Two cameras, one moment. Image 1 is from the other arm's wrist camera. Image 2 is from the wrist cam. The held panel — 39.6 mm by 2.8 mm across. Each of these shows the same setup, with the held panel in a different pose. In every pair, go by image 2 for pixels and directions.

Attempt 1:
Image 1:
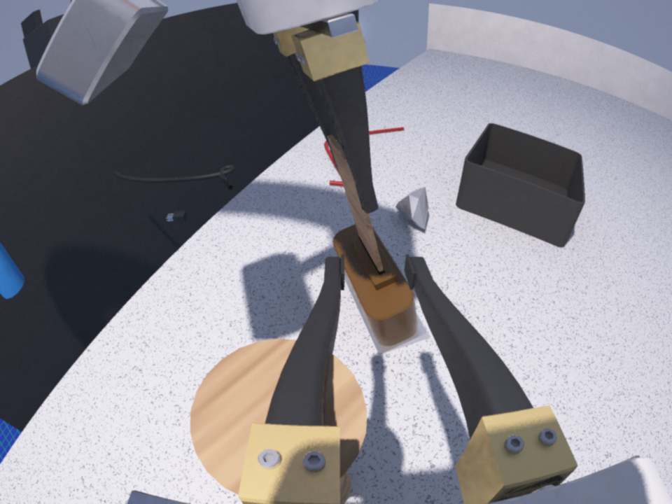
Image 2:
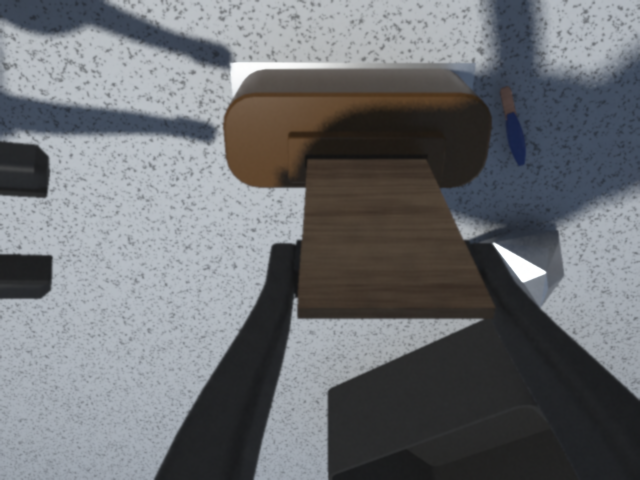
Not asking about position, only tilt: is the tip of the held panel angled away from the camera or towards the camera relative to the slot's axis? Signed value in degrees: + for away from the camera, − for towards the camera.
0
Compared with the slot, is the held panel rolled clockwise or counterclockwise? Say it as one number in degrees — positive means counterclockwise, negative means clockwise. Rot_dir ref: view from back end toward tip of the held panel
0
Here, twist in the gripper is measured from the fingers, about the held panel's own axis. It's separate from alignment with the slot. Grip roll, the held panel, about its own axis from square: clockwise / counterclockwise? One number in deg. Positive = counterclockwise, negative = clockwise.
0
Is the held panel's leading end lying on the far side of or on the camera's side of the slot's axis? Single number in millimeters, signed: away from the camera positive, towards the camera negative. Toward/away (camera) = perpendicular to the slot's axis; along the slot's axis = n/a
0
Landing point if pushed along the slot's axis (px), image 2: (366, 160)

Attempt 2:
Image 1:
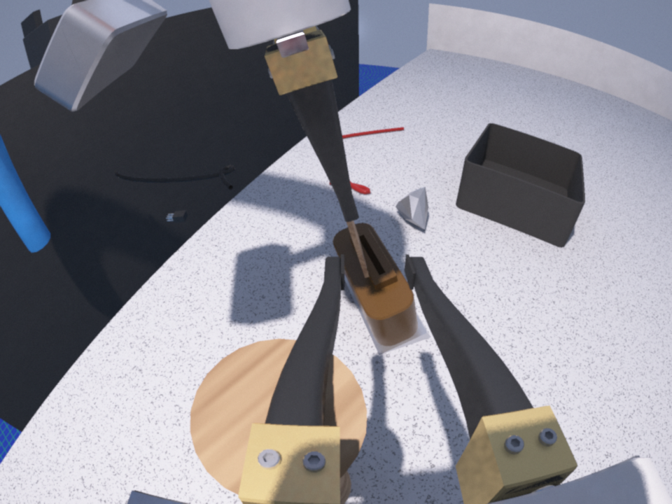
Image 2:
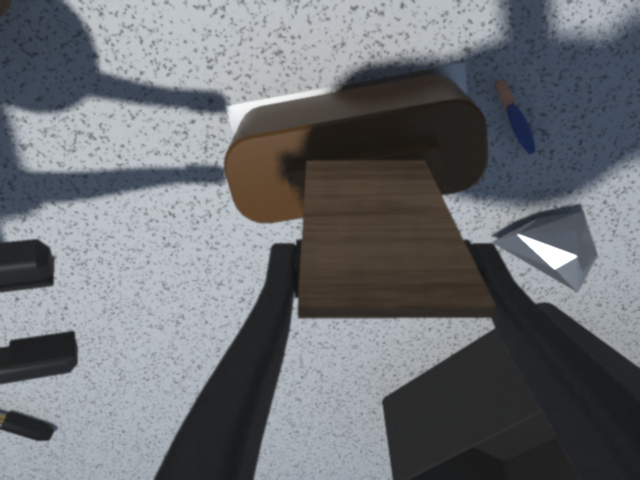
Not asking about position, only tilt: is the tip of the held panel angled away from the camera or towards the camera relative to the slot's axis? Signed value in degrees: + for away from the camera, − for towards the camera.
0
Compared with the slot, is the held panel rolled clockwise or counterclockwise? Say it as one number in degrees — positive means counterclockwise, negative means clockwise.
-10
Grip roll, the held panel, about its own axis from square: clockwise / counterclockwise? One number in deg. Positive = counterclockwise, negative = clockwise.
0
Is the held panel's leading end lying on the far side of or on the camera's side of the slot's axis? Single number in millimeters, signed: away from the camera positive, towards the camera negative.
-7
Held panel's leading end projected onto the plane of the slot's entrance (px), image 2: (365, 163)

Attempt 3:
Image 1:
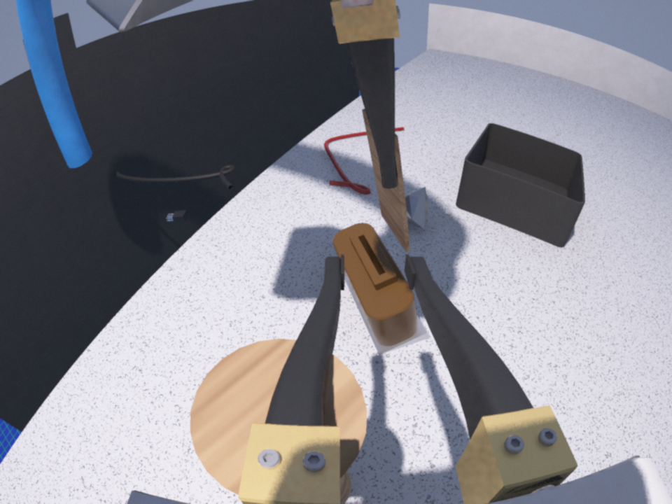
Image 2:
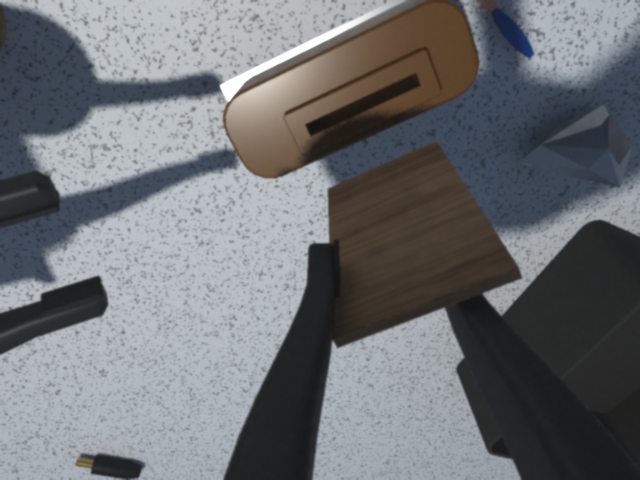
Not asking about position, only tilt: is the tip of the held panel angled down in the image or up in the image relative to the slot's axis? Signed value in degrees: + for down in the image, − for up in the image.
-3
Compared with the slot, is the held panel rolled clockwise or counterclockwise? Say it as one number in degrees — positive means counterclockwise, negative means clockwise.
0
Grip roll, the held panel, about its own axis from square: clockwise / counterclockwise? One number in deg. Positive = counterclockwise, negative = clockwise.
25
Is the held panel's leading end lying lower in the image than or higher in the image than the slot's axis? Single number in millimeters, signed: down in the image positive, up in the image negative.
19
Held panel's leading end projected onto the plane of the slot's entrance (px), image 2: (378, 158)

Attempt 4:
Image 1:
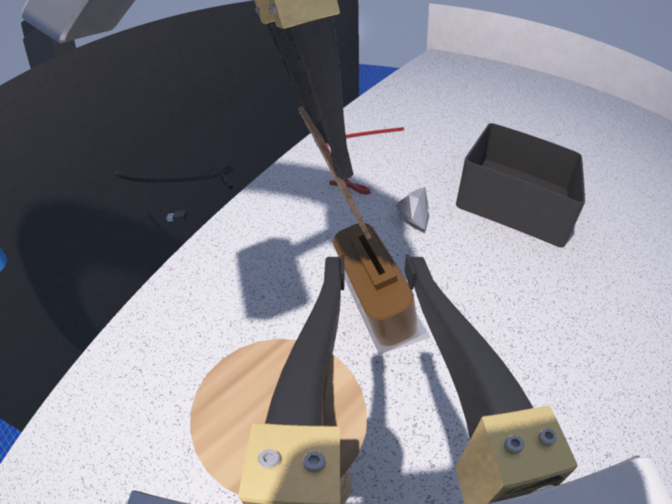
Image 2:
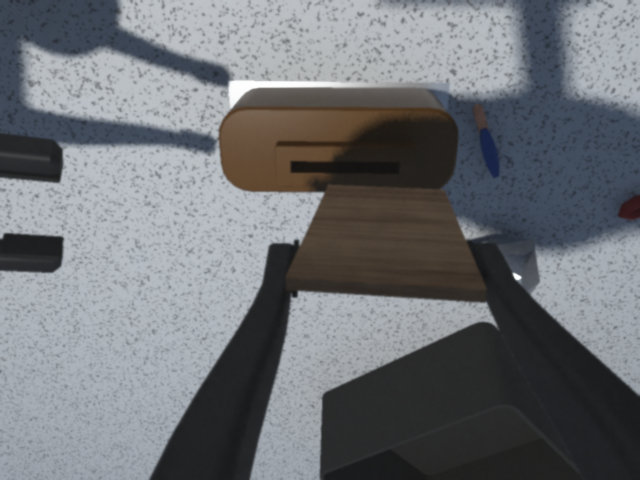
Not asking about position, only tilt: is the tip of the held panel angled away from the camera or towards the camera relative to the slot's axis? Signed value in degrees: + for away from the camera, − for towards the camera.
8
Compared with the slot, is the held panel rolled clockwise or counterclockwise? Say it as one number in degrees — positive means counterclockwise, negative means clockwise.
-1
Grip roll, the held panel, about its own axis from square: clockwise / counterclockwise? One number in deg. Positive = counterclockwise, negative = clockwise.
-1
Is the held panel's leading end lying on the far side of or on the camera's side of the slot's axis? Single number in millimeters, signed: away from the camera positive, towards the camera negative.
3
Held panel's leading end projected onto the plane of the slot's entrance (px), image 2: (381, 169)
